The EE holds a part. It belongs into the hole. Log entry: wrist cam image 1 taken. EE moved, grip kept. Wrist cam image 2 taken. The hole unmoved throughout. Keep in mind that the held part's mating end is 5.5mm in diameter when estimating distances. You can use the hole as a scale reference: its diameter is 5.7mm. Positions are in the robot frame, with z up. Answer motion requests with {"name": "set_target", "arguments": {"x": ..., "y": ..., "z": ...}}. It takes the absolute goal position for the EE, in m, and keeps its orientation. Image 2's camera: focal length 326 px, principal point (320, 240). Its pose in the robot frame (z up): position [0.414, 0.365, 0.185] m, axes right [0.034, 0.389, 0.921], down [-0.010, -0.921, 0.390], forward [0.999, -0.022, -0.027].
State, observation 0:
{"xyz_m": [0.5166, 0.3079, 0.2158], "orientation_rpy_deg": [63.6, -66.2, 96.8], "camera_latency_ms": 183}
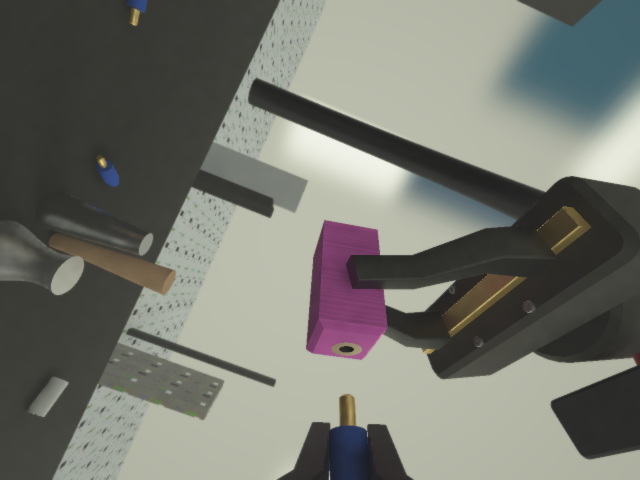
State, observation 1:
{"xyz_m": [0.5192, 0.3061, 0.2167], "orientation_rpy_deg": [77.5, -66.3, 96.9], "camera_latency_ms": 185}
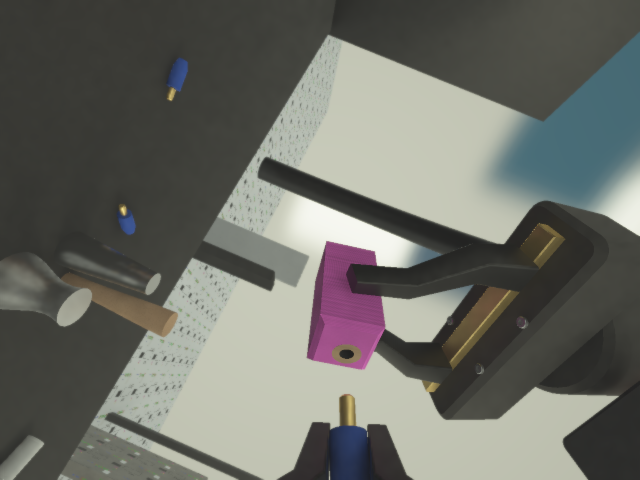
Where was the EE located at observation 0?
[0.5166, 0.3079, 0.2158]
